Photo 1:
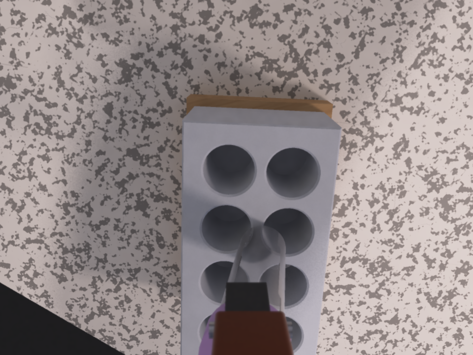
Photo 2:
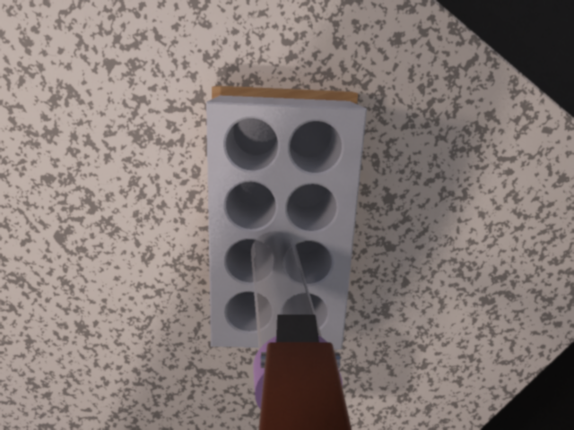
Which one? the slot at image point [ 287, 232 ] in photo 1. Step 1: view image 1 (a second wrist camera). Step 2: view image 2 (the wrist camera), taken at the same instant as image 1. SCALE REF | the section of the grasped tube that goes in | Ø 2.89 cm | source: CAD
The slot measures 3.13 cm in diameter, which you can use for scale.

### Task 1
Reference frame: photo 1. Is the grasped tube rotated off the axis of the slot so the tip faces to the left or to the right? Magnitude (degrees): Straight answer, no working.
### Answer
Right, 5°
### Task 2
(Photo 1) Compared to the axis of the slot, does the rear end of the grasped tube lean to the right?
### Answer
No
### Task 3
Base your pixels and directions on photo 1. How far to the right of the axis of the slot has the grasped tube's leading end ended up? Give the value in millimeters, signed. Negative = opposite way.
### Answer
-16.7
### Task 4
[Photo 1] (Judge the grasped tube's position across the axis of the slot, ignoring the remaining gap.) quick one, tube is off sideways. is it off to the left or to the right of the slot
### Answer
to the left
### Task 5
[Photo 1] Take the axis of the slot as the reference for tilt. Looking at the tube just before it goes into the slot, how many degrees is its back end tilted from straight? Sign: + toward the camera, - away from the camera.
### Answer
+5°
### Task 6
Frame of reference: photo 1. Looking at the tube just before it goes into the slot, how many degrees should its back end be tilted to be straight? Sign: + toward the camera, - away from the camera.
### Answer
-5°
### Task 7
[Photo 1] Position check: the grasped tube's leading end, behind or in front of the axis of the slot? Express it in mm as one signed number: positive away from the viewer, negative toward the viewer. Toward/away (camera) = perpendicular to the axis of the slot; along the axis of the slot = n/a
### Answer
6.5
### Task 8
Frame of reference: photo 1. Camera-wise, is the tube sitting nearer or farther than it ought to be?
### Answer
farther
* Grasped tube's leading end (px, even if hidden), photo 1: (262, 247)
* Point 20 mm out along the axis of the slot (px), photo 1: (290, 246)
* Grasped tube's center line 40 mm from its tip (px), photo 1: (258, 274)
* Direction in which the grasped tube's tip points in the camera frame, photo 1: [0.12, -0.21, 0.97]
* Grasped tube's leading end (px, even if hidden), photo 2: (273, 250)
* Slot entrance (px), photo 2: (249, 262)
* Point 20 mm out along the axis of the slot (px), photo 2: (248, 276)
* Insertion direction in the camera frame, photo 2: [-0.02, -0.33, 0.94]
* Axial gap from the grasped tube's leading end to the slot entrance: 2.7 mm
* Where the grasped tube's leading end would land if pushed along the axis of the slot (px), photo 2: (273, 249)
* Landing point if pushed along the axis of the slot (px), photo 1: (262, 245)
